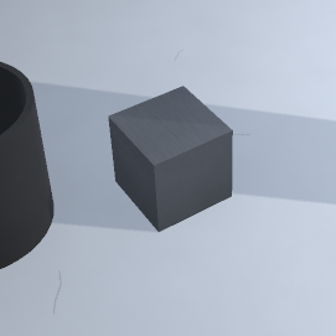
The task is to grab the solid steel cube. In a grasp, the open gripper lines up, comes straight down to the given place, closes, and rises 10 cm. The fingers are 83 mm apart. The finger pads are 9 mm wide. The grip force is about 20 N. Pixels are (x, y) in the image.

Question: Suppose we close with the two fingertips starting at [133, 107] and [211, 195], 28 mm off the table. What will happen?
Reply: It's held firmly, and lifts cleanly.
